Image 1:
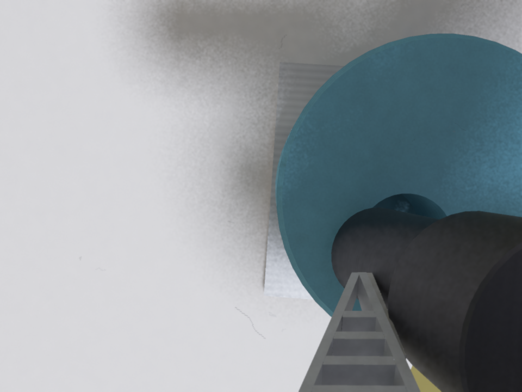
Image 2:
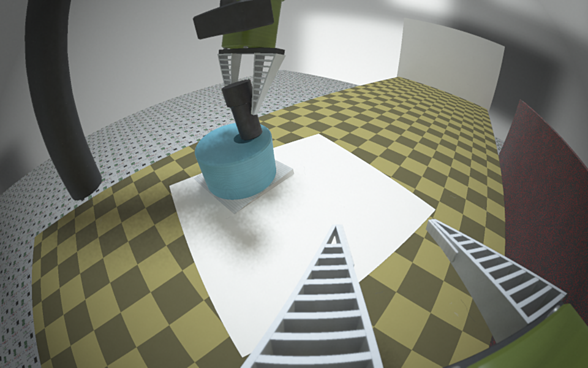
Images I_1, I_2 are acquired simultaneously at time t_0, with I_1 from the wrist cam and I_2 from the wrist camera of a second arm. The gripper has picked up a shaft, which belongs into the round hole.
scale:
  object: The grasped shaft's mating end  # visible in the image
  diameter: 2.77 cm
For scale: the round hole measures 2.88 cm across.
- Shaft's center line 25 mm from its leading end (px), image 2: [245, 117]
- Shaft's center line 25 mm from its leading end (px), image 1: [417, 273]
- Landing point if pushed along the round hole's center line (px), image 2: [252, 138]
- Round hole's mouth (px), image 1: [405, 240]
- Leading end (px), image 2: [252, 135]

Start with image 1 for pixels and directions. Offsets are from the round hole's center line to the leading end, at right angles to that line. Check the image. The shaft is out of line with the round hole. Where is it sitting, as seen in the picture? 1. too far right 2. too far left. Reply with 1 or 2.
2

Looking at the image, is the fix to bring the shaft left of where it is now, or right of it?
The fix is to bring it right.
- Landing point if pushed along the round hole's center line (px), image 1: [370, 250]
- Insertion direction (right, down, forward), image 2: [0.06, 0.73, 0.68]
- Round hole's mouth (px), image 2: [244, 137]

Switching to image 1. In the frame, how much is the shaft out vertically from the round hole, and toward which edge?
3.3 mm, toward the bottom edge

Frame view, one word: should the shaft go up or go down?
up
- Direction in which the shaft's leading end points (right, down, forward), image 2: [0.20, 0.79, 0.58]
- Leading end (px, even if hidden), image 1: [373, 252]
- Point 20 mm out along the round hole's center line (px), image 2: [241, 123]
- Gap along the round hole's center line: 3.5 mm

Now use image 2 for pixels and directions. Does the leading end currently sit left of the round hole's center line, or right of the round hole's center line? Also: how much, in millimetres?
9.1 mm right

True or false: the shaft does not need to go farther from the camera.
False

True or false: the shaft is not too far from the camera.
True

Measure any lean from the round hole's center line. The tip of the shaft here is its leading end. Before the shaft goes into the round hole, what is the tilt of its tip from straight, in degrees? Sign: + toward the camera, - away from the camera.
+8°
